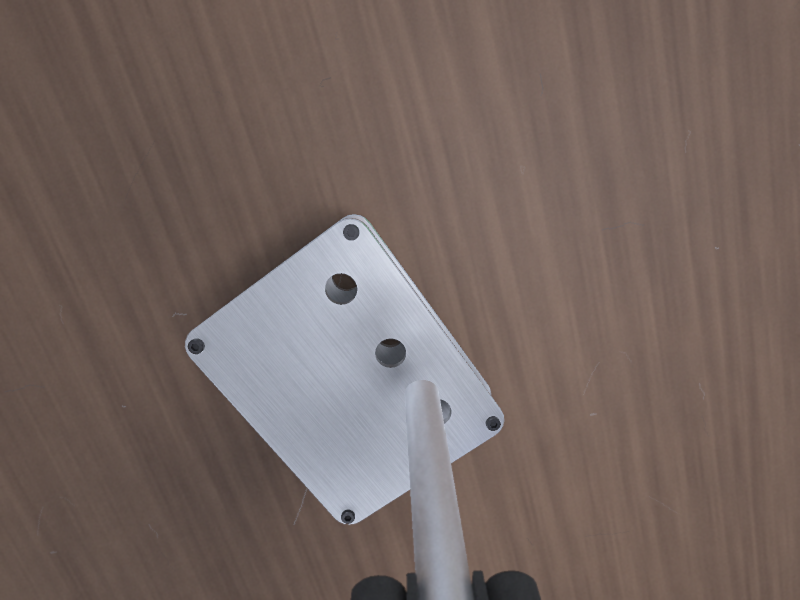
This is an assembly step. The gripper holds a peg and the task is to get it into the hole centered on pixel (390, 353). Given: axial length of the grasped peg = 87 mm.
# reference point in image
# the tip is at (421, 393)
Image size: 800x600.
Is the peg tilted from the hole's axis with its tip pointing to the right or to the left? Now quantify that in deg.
1° right
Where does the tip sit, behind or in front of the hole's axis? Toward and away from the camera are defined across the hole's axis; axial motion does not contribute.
Behind
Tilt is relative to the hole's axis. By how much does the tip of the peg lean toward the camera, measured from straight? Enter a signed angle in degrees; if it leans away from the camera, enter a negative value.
12°
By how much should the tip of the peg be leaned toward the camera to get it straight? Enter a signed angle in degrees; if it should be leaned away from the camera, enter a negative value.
-12°
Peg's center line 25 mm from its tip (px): (428, 450)
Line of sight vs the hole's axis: 21°
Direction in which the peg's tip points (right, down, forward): [-0.03, -0.45, 0.89]
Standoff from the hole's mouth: 21.8 mm
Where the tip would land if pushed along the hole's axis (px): (417, 367)
